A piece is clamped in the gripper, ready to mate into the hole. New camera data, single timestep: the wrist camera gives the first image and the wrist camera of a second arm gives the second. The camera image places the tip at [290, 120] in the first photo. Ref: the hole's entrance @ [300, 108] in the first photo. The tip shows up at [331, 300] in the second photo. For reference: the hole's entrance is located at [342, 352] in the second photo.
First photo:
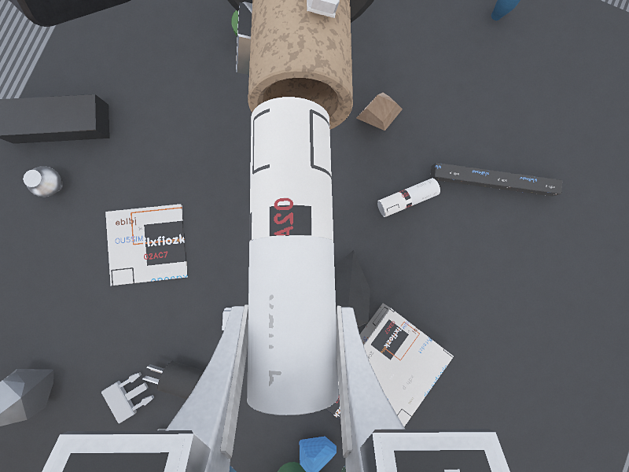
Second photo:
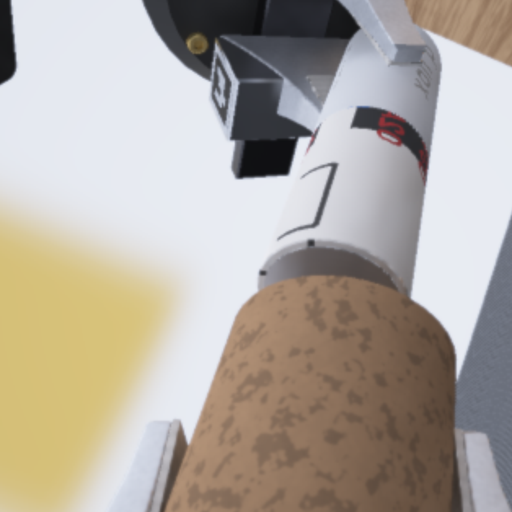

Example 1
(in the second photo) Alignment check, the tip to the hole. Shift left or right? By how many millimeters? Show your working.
Tip at [331, 300], hole at [342, 352]
Gap along the axis ≈ 5.9 mm
Pushed straight in, it lands at [324, 333]
Its miss has a component of 22.2 px left
Scale that way ≈ 7.68 px/mm
Offset = 22.2 / 7.68 = 2.9 mm
So: 2.9 mm right
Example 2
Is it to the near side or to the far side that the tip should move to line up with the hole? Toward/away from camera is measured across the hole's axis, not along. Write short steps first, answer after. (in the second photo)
The second photo: tip at [331, 300], hole at [342, 352]
The first photo: tip at [290, 120], hole at [300, 108]
Let g be the gap along the axis, d the offset away from the second photo's camera, and s the offset to the right in the second photo
s ≈ -2.9 mm
In the second photo it looks 6.6 mm out along the axis: 0.8 g - 0.6 d - 0.01 s = 6.6
In the first photo it looks -2.7 mm across the axis (right is positive): 0.99 d - 0.12 s = -2.7
Solving: g = 5.9 mm, d = -3.1 mm
So: Far side
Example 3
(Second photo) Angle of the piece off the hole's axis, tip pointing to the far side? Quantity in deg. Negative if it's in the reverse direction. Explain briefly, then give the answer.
Tip at [331, 300]
50 mm back along its center line: [380, 114]
If it were straight, that would be at [375, 107]
The difference has a component of 5.8 px to the far side
At about 4.68 px/mm, that's 5.8 / 4.68 = 1.2 mm
Its tail end leans asin(1.2 / 50) = 1° that way, so its tip points to the near side
So: -1
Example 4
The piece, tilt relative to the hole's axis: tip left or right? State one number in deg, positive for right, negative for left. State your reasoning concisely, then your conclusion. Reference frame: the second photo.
Tip at [331, 300]
50 mm back along its center line: [380, 114]
If it were straight, that would be at [375, 107]
The difference has a component of 5.9 px right
At about 5.25 px/mm, that's 5.9 / 5.25 = 1.1 mm
Its tail end leans asin(1.1 / 50) = 1° that way, so its tip points left
So: -1
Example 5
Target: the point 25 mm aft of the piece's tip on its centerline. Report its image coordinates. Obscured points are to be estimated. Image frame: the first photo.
[291, 209]
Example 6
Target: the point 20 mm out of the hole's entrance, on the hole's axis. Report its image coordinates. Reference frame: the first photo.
[300, 173]
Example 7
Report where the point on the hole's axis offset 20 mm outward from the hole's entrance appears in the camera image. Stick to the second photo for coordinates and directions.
[362, 250]
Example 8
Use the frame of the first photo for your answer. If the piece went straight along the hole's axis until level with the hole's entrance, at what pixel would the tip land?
[291, 100]
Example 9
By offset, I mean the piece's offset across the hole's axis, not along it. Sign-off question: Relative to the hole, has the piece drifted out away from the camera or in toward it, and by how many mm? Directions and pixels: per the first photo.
In toward the camera, 3.2 mm
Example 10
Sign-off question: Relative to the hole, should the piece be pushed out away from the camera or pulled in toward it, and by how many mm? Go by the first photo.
Out away from the camera, 3.2 mm
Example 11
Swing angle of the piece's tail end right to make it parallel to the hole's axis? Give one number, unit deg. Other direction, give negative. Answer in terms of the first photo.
-1
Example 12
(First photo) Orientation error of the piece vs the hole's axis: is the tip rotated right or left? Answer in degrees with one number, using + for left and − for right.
1
